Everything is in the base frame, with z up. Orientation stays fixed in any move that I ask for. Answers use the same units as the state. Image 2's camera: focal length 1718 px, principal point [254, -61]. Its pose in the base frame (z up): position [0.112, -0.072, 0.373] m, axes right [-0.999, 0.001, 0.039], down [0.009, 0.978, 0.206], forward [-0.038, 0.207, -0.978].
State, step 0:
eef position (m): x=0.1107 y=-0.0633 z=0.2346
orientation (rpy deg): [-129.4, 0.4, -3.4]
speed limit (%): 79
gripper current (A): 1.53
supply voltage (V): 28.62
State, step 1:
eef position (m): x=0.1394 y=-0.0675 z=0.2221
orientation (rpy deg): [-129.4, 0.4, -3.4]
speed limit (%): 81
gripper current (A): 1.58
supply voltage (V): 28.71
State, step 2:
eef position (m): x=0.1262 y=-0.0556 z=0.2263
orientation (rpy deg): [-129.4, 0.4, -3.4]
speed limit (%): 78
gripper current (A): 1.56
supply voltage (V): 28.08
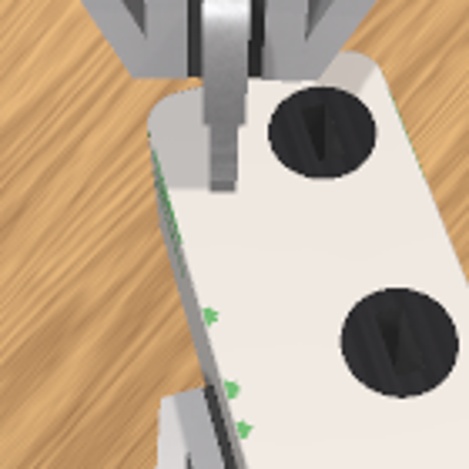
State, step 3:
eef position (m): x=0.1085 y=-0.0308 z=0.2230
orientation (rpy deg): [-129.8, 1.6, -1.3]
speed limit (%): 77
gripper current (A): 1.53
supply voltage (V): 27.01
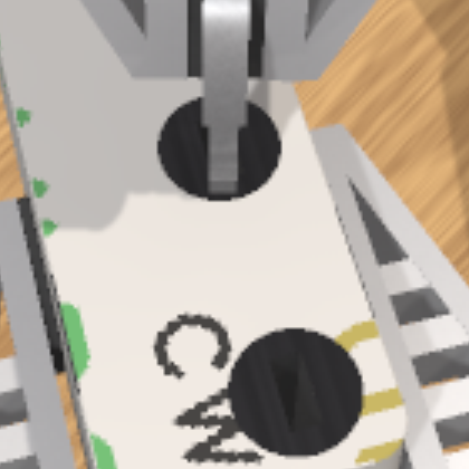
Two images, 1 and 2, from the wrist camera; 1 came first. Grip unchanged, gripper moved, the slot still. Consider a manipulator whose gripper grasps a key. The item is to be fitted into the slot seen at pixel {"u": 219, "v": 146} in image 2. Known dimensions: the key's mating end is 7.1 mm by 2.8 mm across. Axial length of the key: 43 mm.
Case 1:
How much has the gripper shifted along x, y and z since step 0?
x=-0.0022 y=0.0325 z=-0.0116

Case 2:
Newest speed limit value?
77%

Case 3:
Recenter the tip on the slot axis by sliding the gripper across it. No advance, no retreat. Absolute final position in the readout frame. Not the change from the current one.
x=0.1088 y=-0.0337 z=0.2195
